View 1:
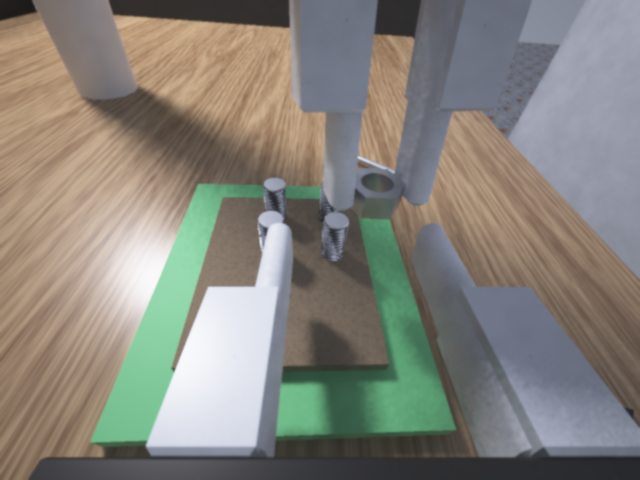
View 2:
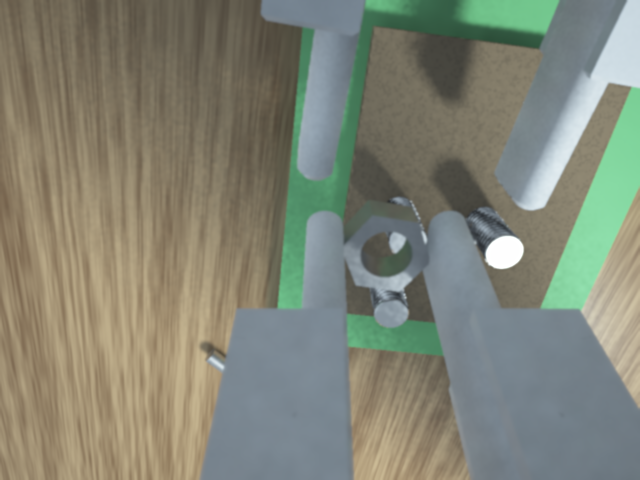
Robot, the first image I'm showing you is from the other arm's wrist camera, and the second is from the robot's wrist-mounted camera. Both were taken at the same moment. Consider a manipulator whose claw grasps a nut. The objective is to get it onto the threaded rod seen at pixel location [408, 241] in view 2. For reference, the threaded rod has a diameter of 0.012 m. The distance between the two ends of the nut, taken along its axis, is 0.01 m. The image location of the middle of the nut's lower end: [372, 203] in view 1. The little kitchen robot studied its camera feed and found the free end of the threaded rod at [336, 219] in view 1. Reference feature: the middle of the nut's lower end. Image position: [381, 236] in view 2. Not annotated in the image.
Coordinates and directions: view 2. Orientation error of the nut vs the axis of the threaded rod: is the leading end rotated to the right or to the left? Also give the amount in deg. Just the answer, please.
0°
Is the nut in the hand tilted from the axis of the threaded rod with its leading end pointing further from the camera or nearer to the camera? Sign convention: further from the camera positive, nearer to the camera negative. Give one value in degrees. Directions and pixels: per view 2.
0
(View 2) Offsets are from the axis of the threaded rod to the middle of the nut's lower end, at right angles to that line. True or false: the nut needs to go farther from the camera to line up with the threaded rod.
True
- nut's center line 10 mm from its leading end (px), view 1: [377, 182]
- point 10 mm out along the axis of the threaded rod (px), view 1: [339, 202]
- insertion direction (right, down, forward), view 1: [-0.06, 0.69, 0.72]
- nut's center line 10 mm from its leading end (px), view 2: [386, 254]
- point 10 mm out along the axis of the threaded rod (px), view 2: [414, 257]
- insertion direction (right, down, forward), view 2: [0.00, -0.45, 0.89]
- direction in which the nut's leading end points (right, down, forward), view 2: [0.00, -0.45, 0.89]
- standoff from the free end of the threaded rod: 16.9 mm
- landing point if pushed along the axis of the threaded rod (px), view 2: [375, 211]
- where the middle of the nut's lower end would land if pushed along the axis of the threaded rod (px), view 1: [364, 233]
